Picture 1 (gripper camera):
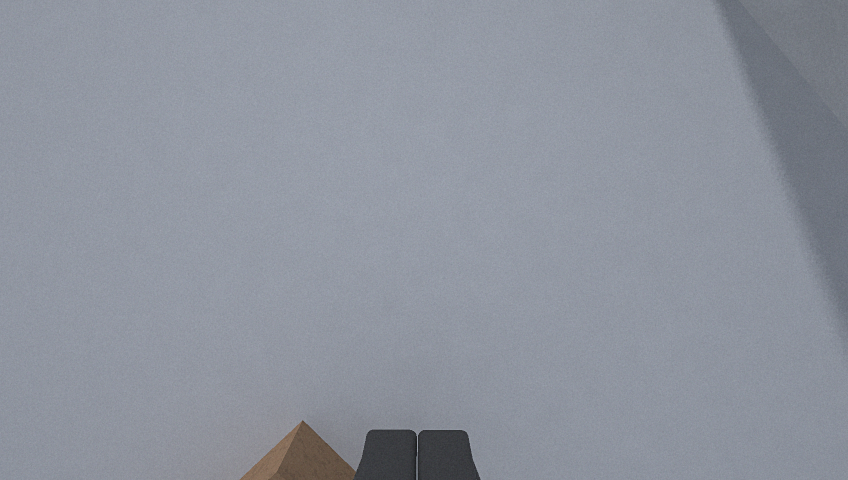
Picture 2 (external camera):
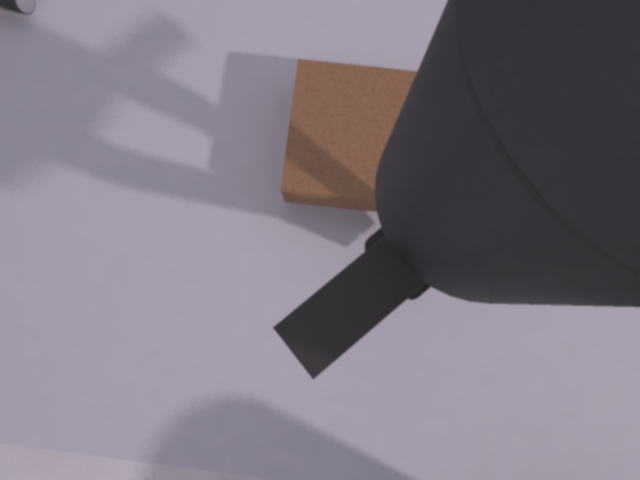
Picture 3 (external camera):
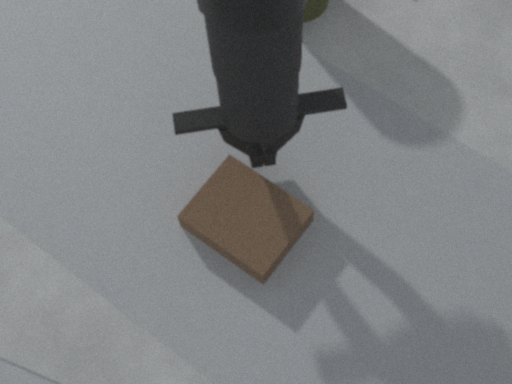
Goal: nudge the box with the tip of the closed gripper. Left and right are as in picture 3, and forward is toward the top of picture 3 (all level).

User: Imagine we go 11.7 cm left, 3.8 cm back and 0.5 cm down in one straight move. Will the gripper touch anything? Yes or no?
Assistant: Yes
